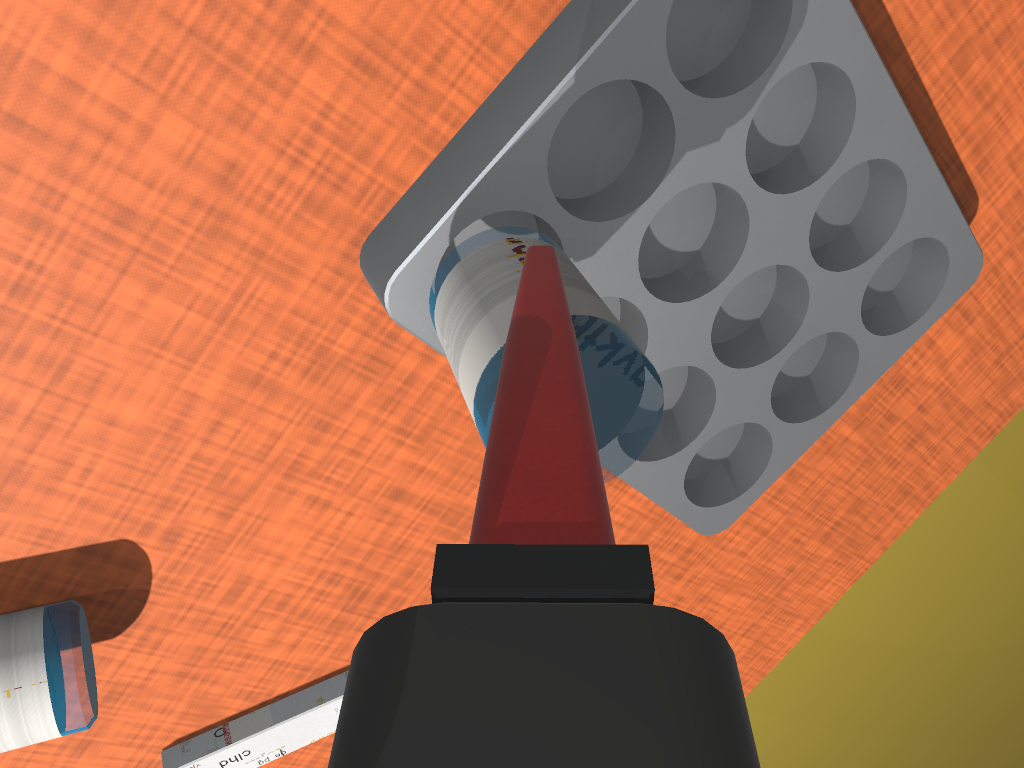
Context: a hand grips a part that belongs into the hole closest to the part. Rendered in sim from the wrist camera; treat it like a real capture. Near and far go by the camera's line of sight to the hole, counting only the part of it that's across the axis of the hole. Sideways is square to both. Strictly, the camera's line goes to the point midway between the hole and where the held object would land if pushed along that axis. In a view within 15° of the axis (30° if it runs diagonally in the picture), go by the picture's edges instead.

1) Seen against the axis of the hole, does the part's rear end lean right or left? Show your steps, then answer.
Leading end at (500,292)
10 mm back along its center line: (512,312)
If it were straight, that would be at (518,312)
The difference has a component of 4.2 px left
At about 4.49 px/mm, that's 4.2 / 4.49 = 0.9 mm
Its rear end leans asin(0.9 / 10) = 5° that way, so its leading end points right
So: left
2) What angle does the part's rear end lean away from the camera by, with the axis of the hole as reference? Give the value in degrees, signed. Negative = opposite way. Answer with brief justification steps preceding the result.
If it were straight, the part would be seen about 36° from end-on
It's seen about 31° from end-on
Its rear end leans 36 - 31 = 5° toward the camera, so its leading end points away from the camera
So: -5
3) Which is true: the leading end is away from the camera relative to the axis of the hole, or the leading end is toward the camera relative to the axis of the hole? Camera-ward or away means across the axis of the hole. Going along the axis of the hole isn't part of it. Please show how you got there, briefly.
Leading end at (500,292), hole at (501,277)
Gap along the axis ≈ 15.8 mm
Pushed straight in, it lands at (475,264)
Its miss has a component of 27.2 px toward the camera
Scale that way ≈ 3.34 px/mm
Offset = 27.2 / 3.34 = 8.1 mm
So: toward
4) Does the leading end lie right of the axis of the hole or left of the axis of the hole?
left
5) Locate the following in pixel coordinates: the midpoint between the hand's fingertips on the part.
(541,356)
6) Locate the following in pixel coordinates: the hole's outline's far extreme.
(537,318)
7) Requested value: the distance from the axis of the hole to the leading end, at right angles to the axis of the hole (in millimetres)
8.6 mm
